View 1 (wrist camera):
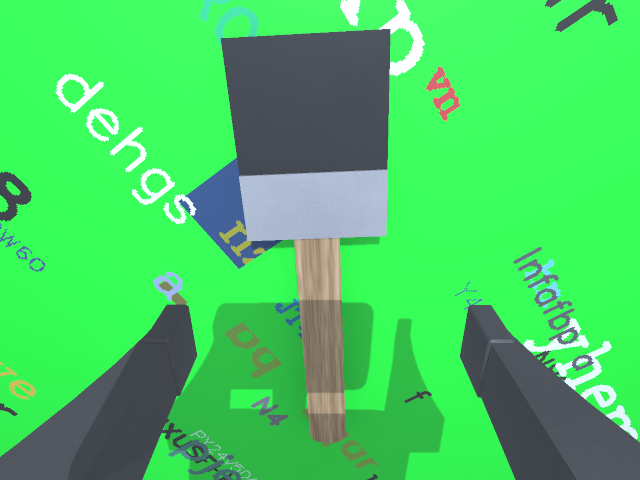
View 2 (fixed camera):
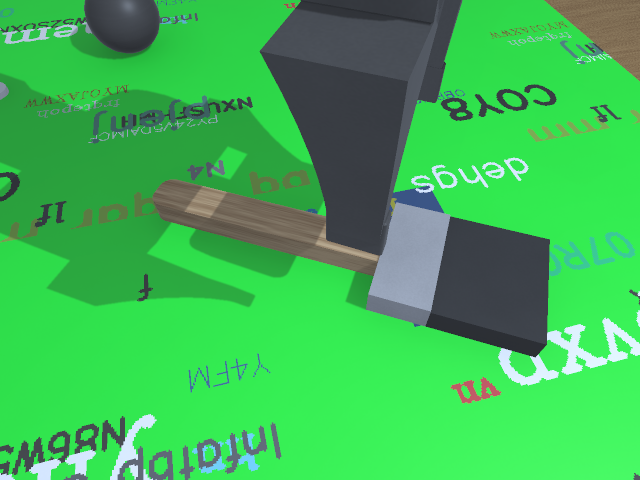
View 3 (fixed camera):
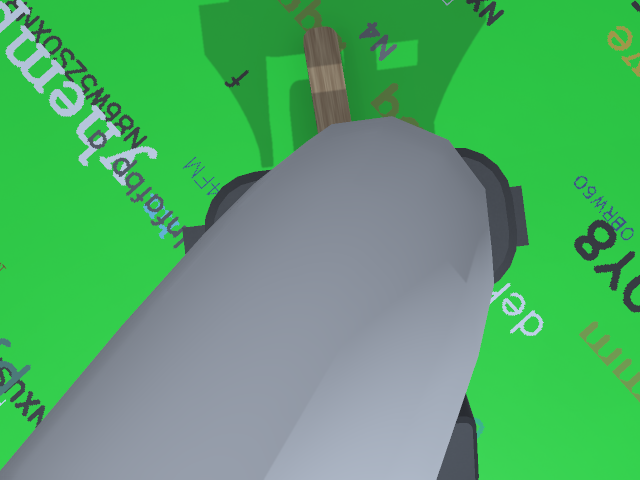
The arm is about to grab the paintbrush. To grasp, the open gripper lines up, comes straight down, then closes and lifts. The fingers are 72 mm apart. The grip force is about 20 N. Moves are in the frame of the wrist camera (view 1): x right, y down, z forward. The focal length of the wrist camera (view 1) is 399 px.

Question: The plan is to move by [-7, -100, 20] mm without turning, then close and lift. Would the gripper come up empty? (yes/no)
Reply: yes

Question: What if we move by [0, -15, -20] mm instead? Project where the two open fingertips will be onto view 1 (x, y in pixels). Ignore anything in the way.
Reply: [164, 281] and [497, 281]

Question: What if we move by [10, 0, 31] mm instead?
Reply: [251, 310] and [461, 311]

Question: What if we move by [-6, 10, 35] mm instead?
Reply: [207, 335] and [410, 336]

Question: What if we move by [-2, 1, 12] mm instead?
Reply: [200, 323] and [442, 323]

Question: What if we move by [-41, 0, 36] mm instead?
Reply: [111, 308] and [312, 308]

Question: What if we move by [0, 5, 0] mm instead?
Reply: [193, 348] and [463, 349]
